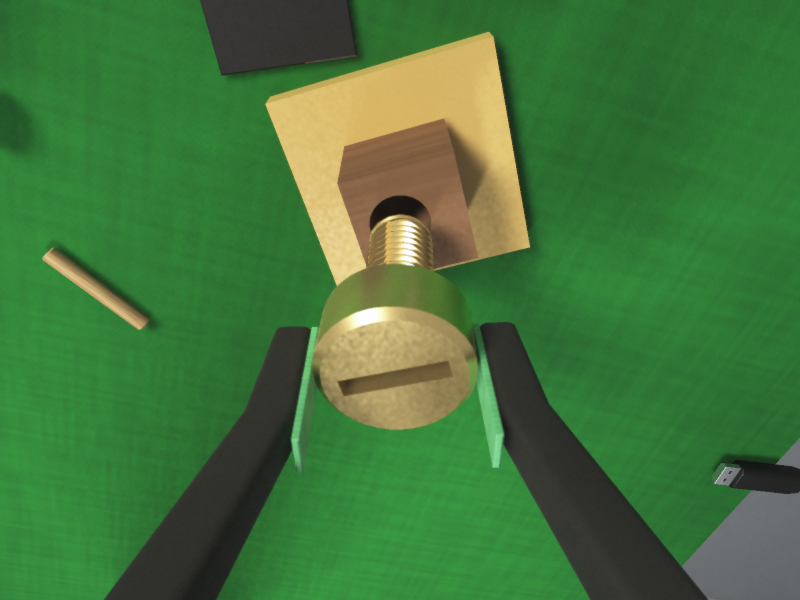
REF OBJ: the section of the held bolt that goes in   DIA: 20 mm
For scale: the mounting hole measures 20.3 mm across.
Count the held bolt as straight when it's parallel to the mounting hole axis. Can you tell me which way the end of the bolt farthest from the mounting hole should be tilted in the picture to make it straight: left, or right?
Right
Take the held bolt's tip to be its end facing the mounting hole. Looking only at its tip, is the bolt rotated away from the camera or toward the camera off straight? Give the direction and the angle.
Toward the camera, 3°
